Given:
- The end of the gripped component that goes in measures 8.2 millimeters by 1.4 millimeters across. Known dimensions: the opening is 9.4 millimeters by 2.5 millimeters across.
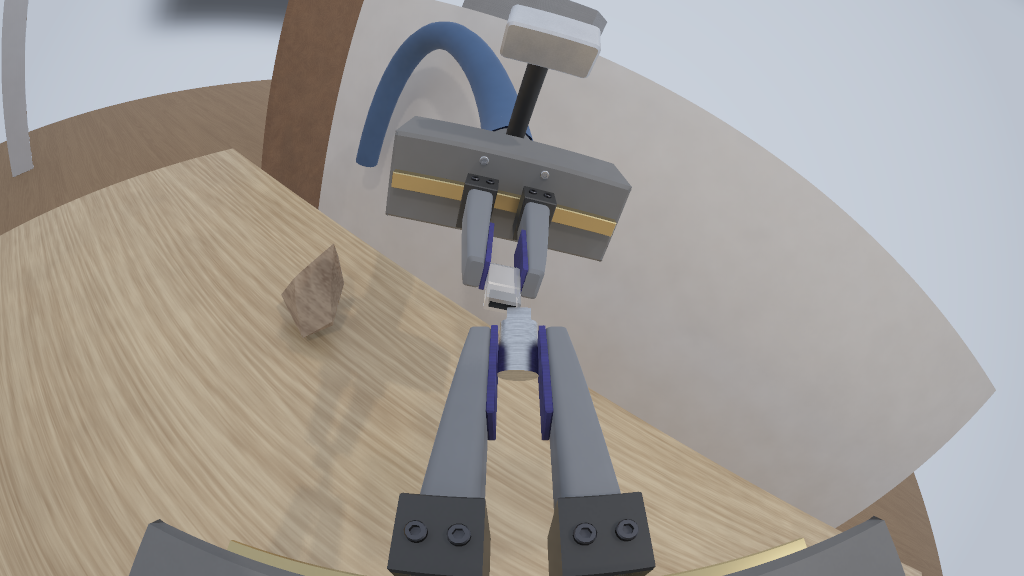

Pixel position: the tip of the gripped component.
(519, 308)
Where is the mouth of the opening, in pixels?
(502, 306)
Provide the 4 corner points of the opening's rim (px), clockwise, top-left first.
(489, 300), (516, 306), (514, 311), (488, 306)
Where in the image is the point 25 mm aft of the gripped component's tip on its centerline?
(517, 366)
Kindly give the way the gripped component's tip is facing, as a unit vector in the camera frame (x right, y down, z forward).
[0.03, -0.67, 0.75]
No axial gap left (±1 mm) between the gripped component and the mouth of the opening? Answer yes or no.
Yes
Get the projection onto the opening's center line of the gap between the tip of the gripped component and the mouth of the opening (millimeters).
0.3 mm
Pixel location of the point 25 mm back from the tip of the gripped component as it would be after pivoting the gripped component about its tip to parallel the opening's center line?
(520, 360)
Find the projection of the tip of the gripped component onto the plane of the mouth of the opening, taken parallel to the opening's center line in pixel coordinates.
(519, 308)
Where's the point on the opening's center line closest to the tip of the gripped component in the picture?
(502, 306)
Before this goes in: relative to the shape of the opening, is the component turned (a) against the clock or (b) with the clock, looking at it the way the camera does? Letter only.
a
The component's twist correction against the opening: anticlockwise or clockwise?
The twist correction is clockwise.
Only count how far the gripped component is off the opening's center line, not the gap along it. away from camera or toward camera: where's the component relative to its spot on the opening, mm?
away from camera, 0.8 mm
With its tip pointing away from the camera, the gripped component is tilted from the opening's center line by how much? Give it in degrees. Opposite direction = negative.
-7
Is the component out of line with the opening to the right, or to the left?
right
